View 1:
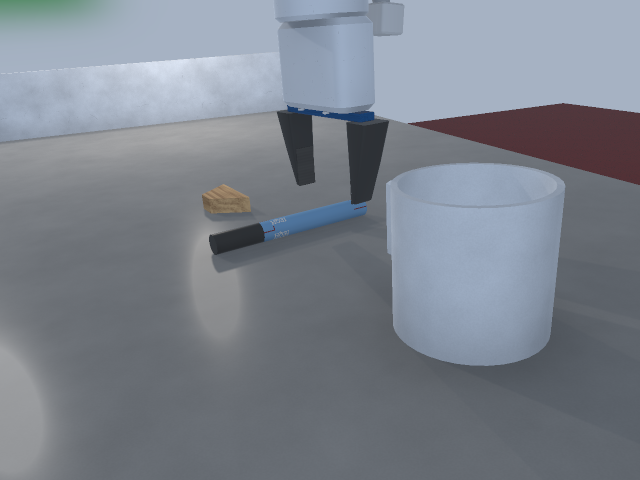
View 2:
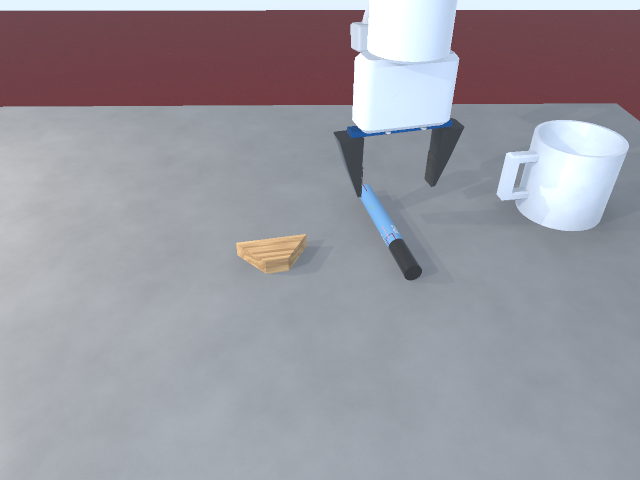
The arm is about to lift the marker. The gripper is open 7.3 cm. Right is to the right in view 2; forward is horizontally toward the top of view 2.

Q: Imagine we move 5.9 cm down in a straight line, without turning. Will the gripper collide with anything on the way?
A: Yes.
